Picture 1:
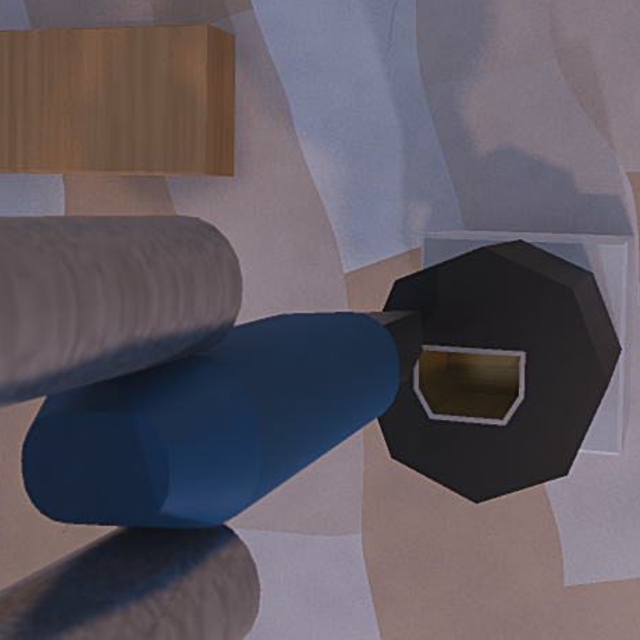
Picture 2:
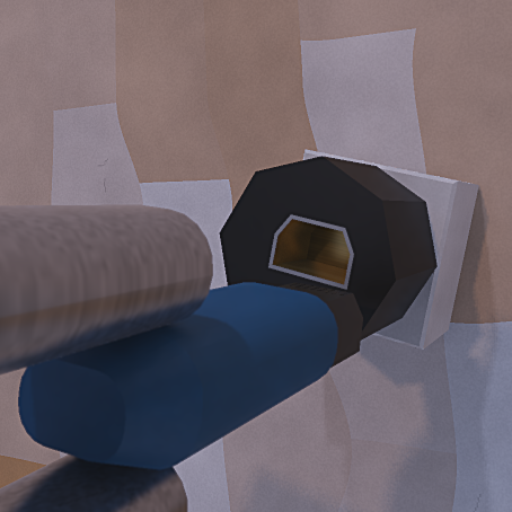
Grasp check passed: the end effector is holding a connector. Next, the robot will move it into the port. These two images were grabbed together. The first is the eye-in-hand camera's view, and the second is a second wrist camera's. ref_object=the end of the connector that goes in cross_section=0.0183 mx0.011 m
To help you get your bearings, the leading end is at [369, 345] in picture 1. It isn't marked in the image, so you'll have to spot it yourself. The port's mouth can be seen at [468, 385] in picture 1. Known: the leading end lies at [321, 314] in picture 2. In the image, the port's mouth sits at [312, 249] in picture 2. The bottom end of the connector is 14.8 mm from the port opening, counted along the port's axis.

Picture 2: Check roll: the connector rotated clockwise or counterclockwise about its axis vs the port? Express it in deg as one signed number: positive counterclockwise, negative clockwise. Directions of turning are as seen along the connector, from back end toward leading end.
5
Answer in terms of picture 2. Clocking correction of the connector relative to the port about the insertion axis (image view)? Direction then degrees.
CW 5 deg
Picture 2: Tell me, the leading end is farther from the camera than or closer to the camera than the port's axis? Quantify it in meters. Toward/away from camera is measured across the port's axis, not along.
0.0070 m closer
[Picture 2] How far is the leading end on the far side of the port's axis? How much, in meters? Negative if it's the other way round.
-0.0070
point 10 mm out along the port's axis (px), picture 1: [450, 399]
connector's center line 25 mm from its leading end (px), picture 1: [285, 382]
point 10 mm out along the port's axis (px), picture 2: [288, 253]
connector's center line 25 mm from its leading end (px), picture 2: [244, 343]
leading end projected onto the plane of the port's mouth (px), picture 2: [353, 302]
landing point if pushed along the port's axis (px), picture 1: [404, 330]
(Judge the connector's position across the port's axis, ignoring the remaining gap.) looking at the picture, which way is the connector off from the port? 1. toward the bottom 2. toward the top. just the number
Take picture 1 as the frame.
2
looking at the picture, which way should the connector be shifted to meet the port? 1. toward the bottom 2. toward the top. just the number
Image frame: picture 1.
1
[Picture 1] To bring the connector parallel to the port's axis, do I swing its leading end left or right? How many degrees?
0 degrees
